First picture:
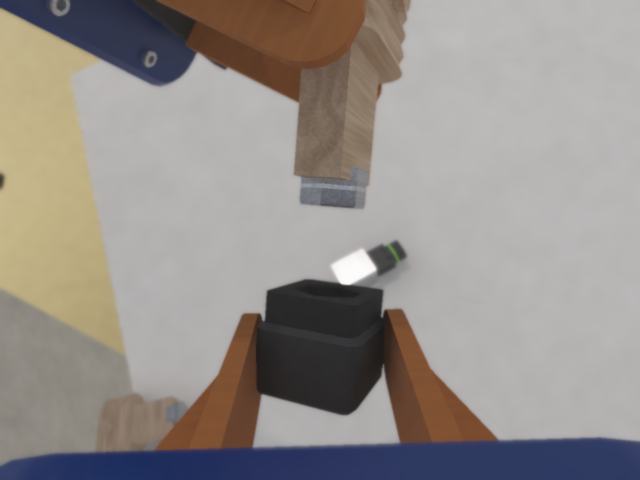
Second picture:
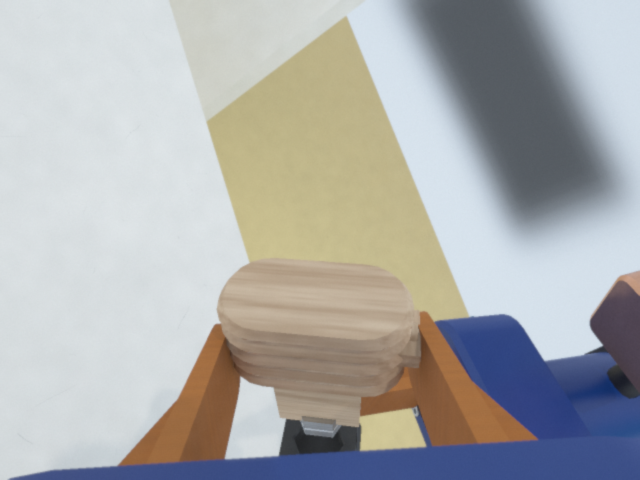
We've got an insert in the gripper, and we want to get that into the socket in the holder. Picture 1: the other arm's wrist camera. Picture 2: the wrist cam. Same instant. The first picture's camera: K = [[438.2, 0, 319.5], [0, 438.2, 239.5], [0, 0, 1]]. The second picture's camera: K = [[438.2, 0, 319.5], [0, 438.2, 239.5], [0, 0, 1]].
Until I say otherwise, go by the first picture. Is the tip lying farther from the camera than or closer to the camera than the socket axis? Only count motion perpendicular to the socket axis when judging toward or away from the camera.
Closer

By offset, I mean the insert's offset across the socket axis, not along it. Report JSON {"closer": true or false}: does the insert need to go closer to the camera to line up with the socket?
{"closer": false}

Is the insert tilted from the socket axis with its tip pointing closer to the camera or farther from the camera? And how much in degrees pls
0°

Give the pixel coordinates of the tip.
(332, 206)

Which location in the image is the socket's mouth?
(328, 290)

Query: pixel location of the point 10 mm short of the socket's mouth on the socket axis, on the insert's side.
(331, 249)

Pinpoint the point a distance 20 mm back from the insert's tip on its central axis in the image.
(339, 121)

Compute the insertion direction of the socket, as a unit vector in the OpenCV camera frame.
[-0.08, 0.99, 0.07]

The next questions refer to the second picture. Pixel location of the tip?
(322, 414)

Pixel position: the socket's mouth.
(318, 441)

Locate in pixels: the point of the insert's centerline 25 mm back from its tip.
(319, 370)

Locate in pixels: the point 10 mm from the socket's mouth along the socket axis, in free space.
(317, 428)

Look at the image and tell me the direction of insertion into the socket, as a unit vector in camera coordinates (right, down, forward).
[0.04, 0.73, 0.68]

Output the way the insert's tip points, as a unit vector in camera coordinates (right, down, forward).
[0.03, 0.73, 0.68]

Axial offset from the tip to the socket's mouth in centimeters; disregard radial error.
2.0 cm

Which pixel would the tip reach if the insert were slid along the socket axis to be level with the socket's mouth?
(324, 442)

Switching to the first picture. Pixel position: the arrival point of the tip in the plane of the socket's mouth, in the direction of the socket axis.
(325, 291)
